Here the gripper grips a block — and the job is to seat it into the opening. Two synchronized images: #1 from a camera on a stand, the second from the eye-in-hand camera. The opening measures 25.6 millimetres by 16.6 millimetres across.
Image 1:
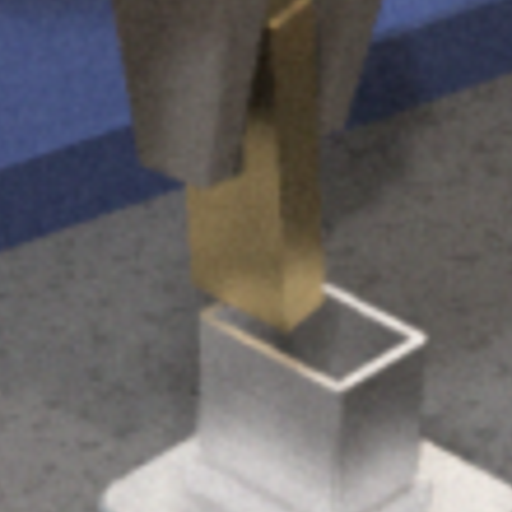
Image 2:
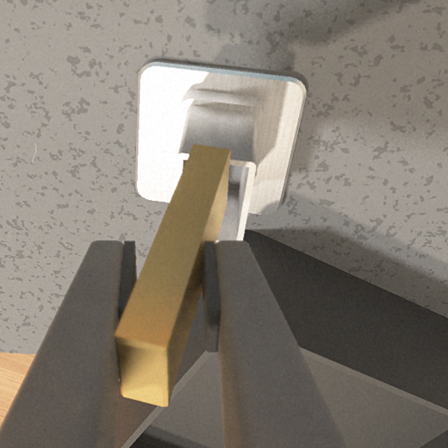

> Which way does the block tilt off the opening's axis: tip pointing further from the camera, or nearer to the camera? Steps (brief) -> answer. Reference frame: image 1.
If it were straight, the block would be seen about 56° from end-on
It's seen about 49° from end-on
Its tail end leans 56 - 49 = 7° nearer to the camera, so its tip points further from the camera
=> Further
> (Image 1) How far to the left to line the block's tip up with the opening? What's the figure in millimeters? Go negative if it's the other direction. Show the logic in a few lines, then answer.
Tip at [258, 296], opening at [311, 326]
Gap along the axis ≈ 1.1 mm
Pushed straight in, it lands at [258, 302]
Its miss has a component of 54.1 px to the left
Scale that way ≈ 6.75 px/mm
Offset = 54.1 / 6.75 = 8.0 mm
=> -8.0
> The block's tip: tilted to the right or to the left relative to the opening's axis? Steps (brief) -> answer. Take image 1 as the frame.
Tip at [258, 296]
30 mm back along its center line: [250, 140]
If it were straight, that would be at [260, 124]
The difference has a component of 10.3 px to the left
At about 6.93 px/mm, that's 10.3 / 6.93 = 1.5 mm
Its tail end leans asin(1.5 / 30) = 3° that way, so its tip points to the right
=> Right
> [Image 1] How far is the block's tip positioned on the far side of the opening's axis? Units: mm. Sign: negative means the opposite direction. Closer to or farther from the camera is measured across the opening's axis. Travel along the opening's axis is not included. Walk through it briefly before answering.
Image 1: tip at [258, 296], opening at [311, 326]
Image 2: tip at [211, 174], opening at [210, 203]
Let g be the gap along the axis, d the offset away from image 1's camera, and s the offset to the right in image 1
s ≈ -8.0 mm
In image 1 it looks 4.3 mm out along the axis: 0.83 g + 0.56 d = 4.3
In image 2 it looks -7.2 mm out along the axis: 0.63 g - 0.52 d + 0.58 s = -7.2
Solving: g = 1.0 mm, d = 6.2 mm
=> 6.2
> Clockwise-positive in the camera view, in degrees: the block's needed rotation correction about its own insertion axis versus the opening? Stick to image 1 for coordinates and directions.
4°
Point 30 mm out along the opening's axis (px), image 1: [316, 153]
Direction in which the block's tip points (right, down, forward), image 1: [-0.01, 0.75, 0.67]
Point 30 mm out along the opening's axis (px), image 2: [200, 288]
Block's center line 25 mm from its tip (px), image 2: [187, 244]
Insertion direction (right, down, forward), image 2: [0.13, -0.58, 0.80]
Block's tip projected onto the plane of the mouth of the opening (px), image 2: [211, 171]
